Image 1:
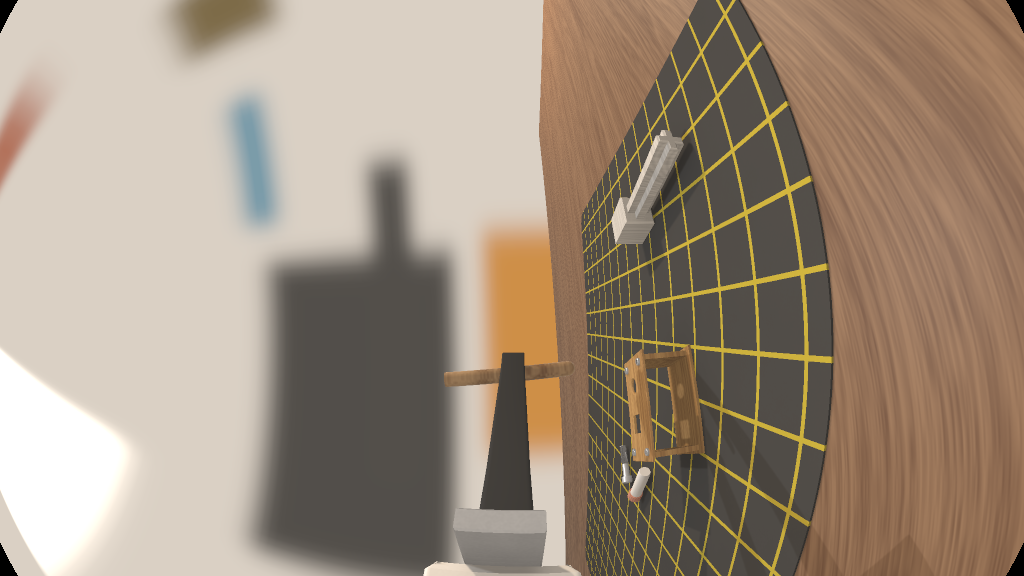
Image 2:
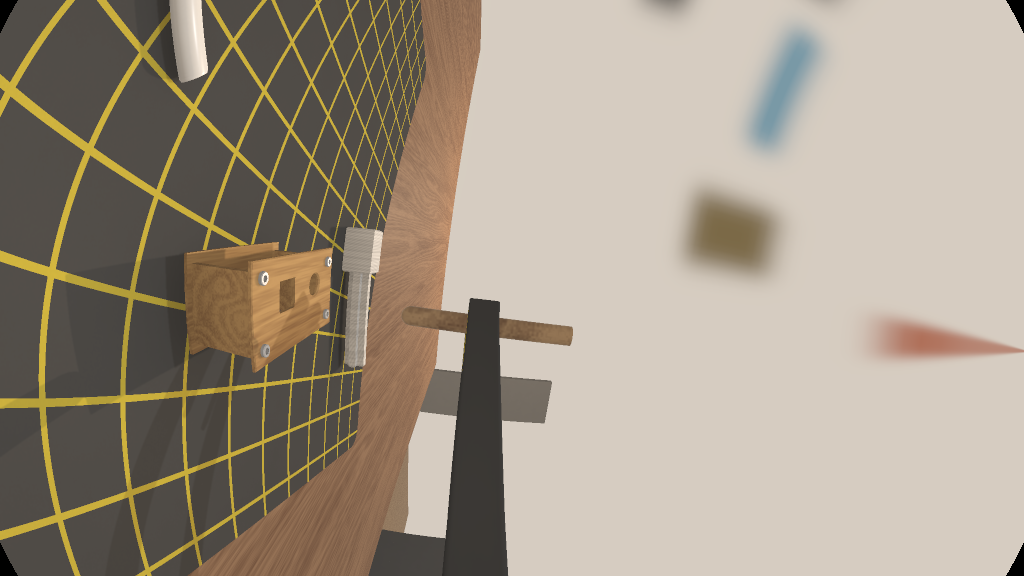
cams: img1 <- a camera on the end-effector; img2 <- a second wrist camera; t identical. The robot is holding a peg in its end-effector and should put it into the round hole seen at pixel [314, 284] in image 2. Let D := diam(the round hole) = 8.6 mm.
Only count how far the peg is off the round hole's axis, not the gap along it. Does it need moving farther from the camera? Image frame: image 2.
No.
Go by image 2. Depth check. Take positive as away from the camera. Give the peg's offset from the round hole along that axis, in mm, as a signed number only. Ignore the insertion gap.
+13.4
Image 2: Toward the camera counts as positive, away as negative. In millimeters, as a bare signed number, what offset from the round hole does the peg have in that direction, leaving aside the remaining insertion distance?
-13.4
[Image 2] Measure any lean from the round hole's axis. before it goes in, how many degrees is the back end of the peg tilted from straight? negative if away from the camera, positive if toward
+4°
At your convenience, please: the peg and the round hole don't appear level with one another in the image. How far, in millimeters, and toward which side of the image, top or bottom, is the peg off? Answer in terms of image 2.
Toward the bottom, 7.0 mm
